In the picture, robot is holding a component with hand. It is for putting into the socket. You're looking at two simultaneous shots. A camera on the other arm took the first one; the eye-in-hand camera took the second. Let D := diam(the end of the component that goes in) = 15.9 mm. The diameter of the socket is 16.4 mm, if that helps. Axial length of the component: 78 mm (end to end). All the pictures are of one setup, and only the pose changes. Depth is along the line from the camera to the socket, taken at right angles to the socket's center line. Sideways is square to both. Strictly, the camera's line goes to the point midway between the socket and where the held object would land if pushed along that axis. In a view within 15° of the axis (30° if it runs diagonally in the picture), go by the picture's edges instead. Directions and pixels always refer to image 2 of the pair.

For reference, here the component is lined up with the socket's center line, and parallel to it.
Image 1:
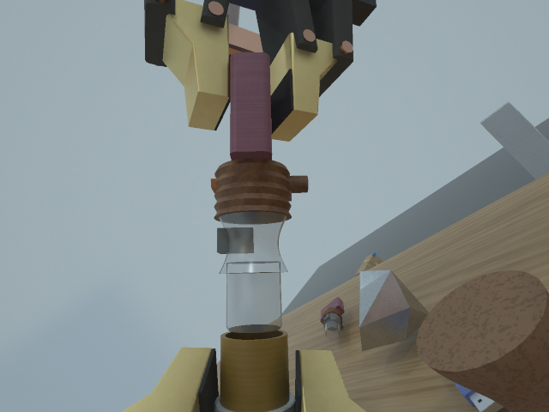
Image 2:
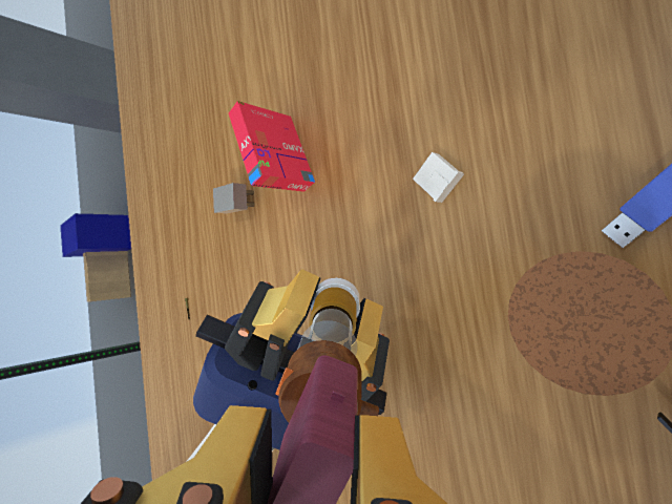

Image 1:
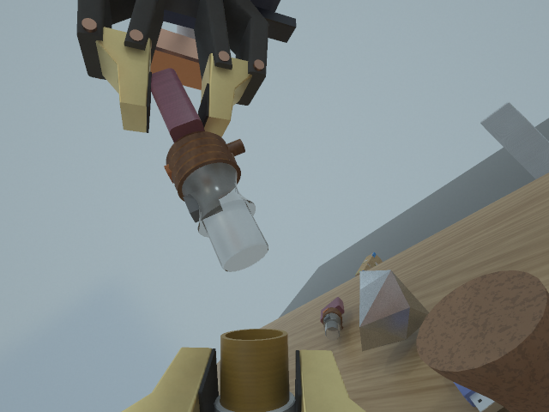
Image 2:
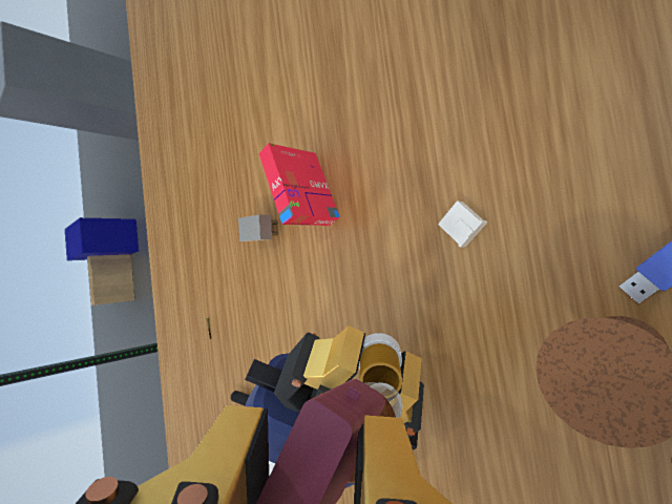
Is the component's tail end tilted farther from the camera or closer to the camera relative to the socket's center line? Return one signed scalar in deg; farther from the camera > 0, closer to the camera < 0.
-28

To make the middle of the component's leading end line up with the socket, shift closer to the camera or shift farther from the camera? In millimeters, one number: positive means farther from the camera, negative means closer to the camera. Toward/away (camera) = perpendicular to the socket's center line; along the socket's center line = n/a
4.9

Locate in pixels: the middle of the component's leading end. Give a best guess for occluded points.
(382, 403)

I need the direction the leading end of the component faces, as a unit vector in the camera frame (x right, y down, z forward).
[0.33, 0.16, 0.93]

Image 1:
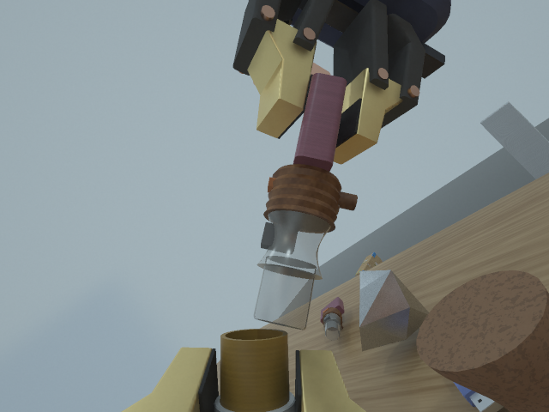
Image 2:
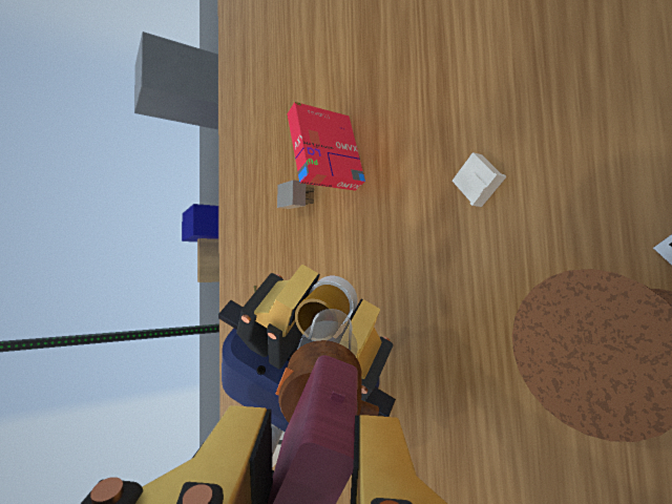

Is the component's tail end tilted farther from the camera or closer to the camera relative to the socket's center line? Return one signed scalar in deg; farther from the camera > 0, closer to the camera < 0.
-8

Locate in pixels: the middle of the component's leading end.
(332, 326)

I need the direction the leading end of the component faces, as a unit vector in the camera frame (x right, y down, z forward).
[0.07, -0.29, 0.96]

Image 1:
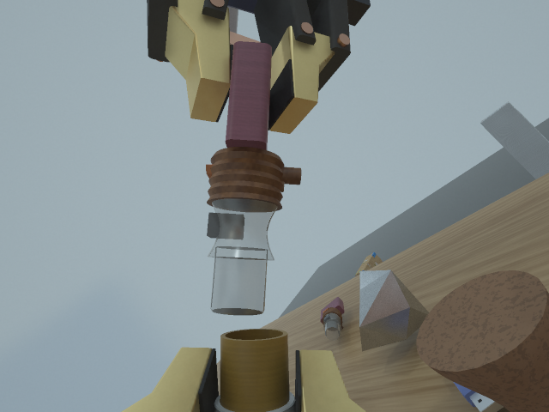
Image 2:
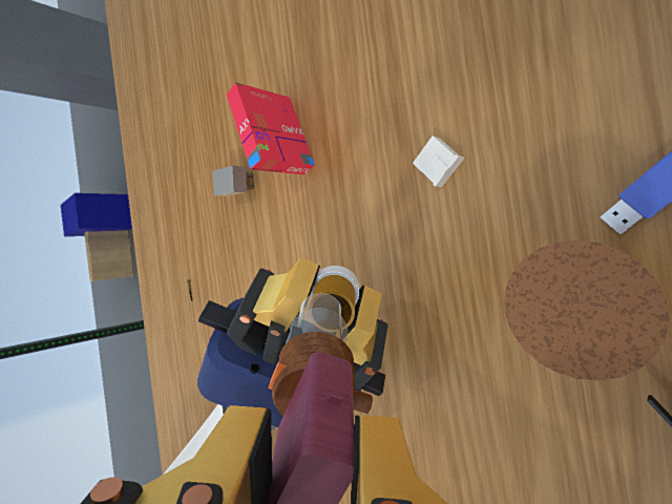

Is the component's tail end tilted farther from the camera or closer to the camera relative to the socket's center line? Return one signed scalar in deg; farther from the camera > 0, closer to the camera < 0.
2

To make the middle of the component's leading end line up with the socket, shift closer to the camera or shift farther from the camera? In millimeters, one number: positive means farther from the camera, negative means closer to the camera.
3.6

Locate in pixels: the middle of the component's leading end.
(321, 309)

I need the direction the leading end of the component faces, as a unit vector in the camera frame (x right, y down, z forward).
[0.01, -0.39, 0.92]

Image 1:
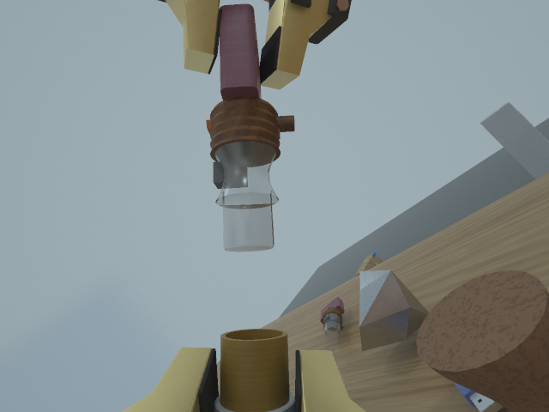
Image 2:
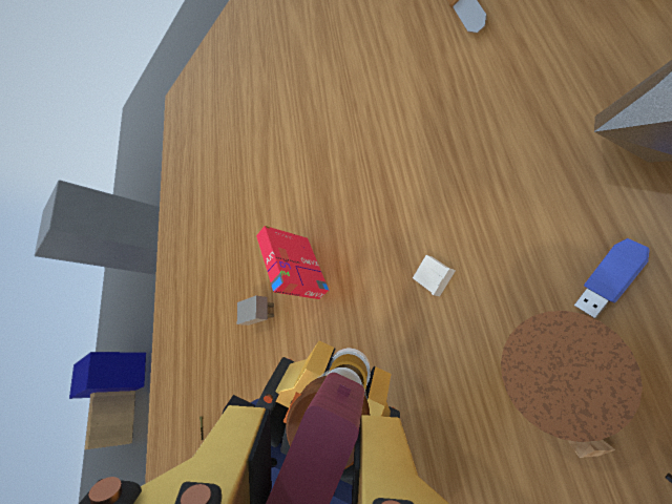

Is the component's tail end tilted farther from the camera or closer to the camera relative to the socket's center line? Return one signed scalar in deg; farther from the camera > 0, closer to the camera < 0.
-2

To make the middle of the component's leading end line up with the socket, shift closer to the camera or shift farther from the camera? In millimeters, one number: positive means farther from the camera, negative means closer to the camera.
4.7

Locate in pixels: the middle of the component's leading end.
(342, 387)

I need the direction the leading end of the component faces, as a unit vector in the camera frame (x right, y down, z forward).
[0.12, 0.09, 0.99]
